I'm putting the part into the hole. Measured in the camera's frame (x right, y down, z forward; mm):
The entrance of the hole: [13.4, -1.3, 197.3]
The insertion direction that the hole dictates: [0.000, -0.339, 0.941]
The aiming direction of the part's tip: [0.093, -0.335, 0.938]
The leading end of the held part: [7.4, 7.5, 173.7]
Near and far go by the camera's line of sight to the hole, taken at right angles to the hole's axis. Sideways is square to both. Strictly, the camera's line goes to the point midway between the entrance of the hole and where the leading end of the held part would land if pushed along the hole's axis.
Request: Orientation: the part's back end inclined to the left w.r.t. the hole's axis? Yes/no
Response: Yes
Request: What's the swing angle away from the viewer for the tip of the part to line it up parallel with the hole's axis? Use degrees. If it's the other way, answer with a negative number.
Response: -1.0
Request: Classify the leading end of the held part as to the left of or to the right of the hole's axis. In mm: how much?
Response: Left, 6 mm
